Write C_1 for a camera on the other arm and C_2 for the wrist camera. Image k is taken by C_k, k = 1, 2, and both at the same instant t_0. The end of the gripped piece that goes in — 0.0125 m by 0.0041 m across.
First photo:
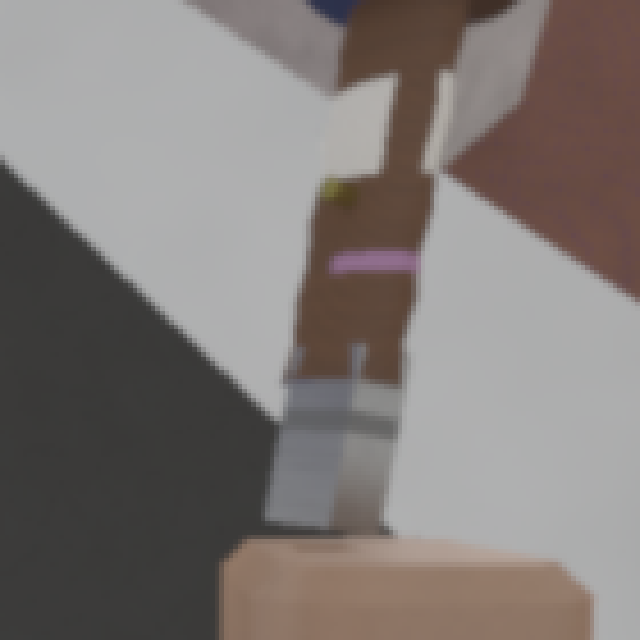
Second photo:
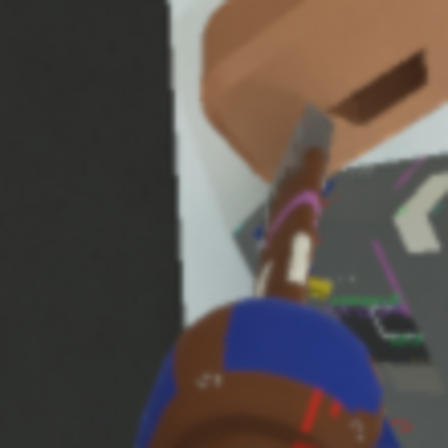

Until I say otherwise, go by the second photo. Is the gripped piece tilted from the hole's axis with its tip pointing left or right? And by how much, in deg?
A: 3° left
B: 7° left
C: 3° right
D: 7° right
D
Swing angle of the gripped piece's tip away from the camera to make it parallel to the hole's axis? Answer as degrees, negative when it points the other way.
-7
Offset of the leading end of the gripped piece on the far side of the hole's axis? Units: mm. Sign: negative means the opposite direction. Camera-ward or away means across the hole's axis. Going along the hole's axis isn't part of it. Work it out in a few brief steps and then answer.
The second photo: tip at (305, 146), hole at (382, 94)
The first photo: tip at (313, 527), hole at (322, 547)
Let g be the gap along the axis, d the offset away from the second photo's camera, and s the offset to the right in the second photo
s ≈ -9.8 mm
In the second photo it looks 3.8 mm out along the axis: 0.55 g + 0.83 d + 0.05 s = 3.8
In the first photo it looks 1.8 mm out along the axis: 1.0 g + 0.02 d - 0.04 s = 1.8
Solving: g = 1.3 mm, d = 4.3 mm
Final answer: 4.3
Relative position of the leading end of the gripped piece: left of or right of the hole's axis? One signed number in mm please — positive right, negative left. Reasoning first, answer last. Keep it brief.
Tip at (305, 146), hole at (382, 94)
Gap along the axis ≈ 1.2 mm
Pushed straight in, it lands at (304, 140)
Its miss has a component of 83.1 px left
Scale that way ≈ 8.46 px/mm
Offset = 83.1 / 8.46 = 9.8 mm
Final answer: -9.8
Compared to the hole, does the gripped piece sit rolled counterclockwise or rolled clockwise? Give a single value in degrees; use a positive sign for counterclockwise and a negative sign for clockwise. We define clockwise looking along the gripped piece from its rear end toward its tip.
35
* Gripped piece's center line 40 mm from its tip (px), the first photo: (395, 66)
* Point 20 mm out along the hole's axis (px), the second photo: (399, 197)
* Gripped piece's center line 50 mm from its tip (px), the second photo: (258, 406)
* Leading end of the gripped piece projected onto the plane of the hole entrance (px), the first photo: (312, 541)
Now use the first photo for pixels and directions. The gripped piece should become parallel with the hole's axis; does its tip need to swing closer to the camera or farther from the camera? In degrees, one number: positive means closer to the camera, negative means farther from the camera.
-4
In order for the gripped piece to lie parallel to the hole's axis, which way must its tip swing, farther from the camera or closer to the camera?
Farther
